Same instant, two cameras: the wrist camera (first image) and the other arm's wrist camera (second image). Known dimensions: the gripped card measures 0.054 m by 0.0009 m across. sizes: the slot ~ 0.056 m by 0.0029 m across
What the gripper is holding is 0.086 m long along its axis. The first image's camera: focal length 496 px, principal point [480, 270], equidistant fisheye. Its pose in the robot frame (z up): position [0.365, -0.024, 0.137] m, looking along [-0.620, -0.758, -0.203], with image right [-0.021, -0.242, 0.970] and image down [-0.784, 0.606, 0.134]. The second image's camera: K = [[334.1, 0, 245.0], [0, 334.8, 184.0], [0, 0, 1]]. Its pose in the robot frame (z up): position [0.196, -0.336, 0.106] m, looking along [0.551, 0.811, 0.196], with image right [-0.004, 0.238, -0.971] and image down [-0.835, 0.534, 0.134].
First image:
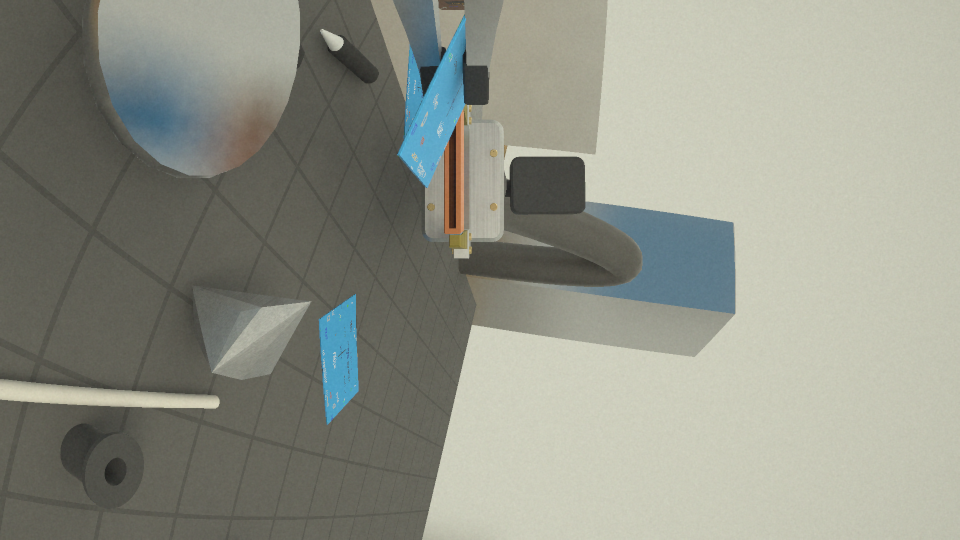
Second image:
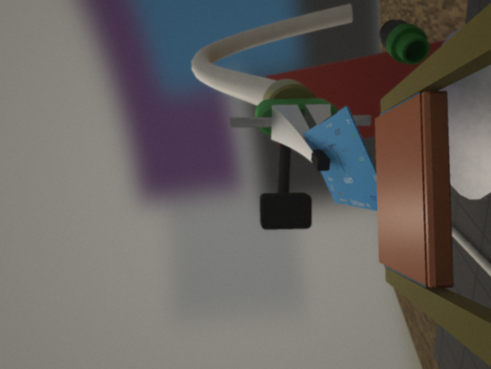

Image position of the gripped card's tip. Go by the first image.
[453, 127]

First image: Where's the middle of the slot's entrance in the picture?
[452, 163]

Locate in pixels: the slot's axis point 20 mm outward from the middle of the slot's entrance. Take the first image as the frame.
[449, 158]

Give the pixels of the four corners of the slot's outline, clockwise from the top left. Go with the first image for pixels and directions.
[449, 100], [456, 100], [455, 228], [449, 228]

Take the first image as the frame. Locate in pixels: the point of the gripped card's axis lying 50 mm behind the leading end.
[450, 94]

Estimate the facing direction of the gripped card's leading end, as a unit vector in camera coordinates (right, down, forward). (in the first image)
[-0.03, -0.08, 1.00]

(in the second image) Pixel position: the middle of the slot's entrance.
[385, 189]

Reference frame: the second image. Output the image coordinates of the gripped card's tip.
[371, 160]

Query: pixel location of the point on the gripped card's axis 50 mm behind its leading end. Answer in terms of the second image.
[335, 165]

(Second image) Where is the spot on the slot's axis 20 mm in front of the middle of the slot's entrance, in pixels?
[367, 190]

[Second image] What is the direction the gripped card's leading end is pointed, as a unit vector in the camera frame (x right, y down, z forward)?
[0.05, 0.01, -1.00]

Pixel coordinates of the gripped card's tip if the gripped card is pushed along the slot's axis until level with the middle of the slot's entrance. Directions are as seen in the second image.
[382, 157]

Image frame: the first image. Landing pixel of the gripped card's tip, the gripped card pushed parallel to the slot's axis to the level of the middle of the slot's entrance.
[454, 132]

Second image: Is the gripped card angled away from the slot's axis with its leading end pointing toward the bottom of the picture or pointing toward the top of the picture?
Down

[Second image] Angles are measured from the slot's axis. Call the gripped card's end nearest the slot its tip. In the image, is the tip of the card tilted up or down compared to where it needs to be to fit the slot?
down

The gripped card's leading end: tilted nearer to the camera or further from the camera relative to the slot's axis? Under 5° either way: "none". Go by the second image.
none

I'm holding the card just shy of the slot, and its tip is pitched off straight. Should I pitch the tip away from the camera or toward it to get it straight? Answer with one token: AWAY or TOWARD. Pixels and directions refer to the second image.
TOWARD

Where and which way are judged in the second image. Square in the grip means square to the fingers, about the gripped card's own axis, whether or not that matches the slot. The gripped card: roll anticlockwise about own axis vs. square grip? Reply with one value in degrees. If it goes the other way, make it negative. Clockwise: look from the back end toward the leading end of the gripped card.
-24

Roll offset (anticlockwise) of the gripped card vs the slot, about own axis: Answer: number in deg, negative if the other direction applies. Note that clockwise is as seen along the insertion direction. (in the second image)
-24

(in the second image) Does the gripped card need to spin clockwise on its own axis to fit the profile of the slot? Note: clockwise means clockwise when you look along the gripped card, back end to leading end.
No

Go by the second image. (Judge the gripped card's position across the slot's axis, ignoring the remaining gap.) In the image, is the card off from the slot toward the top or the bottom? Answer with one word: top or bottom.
top

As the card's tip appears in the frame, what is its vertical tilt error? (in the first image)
Tip tilted down

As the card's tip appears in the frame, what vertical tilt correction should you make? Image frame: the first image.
Tip tilted up
